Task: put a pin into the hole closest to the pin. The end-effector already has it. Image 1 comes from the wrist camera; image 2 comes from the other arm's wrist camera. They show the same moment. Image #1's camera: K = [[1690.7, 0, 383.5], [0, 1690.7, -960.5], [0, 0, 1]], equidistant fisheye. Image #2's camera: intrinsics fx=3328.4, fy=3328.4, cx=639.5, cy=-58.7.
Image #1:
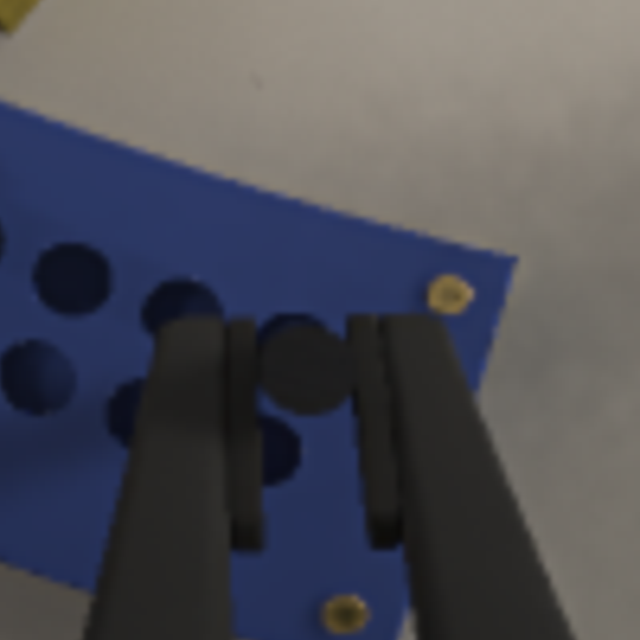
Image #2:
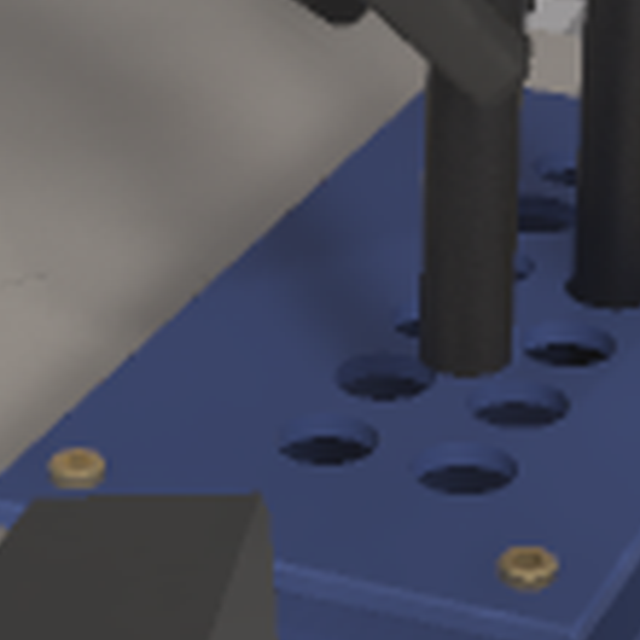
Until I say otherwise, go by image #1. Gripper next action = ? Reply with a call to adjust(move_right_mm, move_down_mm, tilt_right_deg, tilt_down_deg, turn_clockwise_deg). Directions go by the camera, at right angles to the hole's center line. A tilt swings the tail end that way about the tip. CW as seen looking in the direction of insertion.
adjust(-0.1, -0.2, 0, 0, 0)
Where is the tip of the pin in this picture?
(296, 355)
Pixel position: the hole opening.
(294, 350)
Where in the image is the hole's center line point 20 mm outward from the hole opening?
(298, 356)
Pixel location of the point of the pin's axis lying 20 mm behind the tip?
(301, 362)
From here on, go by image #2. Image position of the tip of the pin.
(465, 355)
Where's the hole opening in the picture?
(464, 468)
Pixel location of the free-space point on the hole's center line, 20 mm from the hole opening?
(473, 216)
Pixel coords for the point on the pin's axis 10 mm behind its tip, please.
(469, 228)
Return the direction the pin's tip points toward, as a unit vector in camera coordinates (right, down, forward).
[-0.05, 0.94, 0.34]
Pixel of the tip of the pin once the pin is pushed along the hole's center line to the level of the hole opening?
(461, 468)
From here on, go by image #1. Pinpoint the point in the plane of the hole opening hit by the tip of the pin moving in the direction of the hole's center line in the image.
(295, 352)
